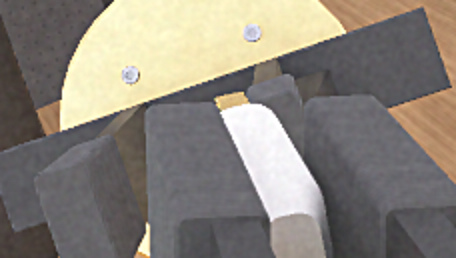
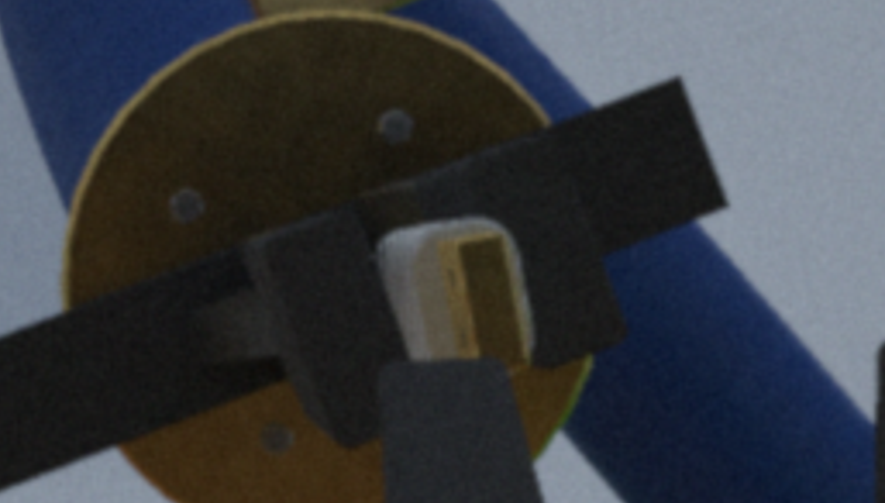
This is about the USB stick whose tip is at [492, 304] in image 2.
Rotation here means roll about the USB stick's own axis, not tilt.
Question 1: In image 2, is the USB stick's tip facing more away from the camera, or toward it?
Toward
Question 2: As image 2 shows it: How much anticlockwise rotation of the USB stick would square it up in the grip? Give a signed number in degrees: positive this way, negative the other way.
10
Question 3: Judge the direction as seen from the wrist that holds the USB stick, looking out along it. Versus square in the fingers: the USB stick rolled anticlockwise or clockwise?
Anticlockwise
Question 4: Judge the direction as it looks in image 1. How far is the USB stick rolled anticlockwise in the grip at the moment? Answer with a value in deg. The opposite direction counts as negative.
10
